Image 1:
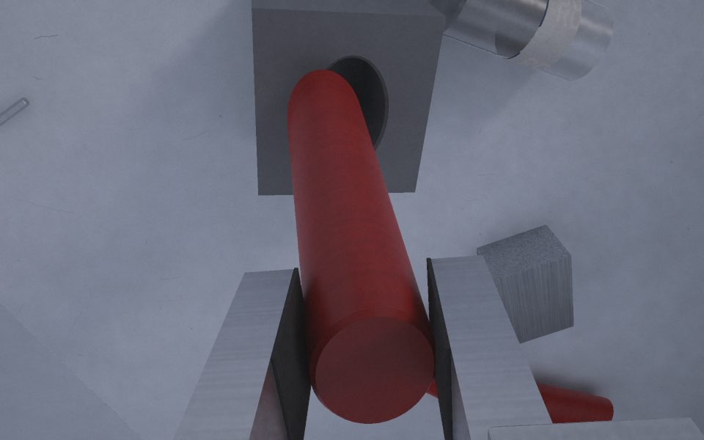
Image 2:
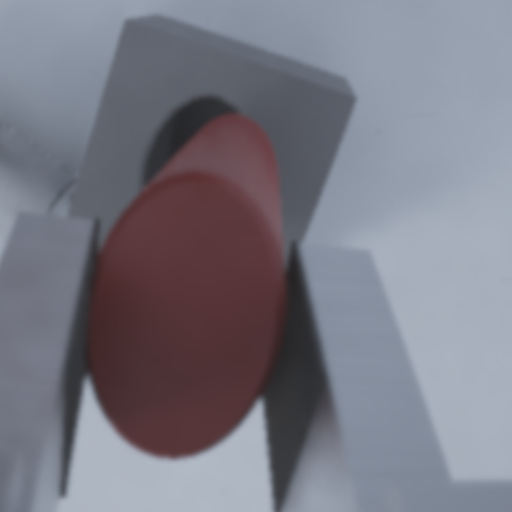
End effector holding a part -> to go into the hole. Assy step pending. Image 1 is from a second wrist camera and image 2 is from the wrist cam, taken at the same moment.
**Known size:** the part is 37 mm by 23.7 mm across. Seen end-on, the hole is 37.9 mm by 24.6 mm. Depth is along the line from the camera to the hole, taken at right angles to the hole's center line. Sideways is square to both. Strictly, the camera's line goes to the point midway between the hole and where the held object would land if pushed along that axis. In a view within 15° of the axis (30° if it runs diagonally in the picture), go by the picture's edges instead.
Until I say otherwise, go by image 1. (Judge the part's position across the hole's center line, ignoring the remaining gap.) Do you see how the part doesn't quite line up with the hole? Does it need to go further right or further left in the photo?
It needs to go further right.
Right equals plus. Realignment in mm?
8.0 mm
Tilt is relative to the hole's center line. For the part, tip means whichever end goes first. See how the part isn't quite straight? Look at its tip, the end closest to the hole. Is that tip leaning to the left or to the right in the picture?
Right
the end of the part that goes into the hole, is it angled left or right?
right
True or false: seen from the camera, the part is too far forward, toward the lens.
True
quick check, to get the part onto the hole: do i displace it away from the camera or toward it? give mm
away from the camera, 3.1 mm
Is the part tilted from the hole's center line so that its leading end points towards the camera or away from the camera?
towards
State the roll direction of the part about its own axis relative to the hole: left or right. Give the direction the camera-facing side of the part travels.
left
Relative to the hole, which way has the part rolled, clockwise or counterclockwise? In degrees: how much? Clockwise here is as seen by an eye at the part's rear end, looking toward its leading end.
counterclockwise, 10 deg
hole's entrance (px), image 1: (348, 116)
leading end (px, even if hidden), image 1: (325, 123)
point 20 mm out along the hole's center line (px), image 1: (359, 143)
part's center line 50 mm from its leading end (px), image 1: (346, 228)
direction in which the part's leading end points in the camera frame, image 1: [-0.14, -0.65, 0.75]
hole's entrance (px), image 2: (195, 174)
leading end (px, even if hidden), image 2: (226, 192)
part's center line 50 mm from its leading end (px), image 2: (209, 244)
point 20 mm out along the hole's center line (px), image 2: (182, 195)
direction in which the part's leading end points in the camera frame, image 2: [0.14, -0.14, 0.98]
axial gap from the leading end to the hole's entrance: 6.0 mm
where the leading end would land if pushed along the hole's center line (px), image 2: (228, 186)
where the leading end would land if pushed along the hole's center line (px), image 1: (323, 115)
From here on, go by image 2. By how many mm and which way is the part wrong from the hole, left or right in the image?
8.5 mm right
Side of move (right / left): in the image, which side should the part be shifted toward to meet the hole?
Left
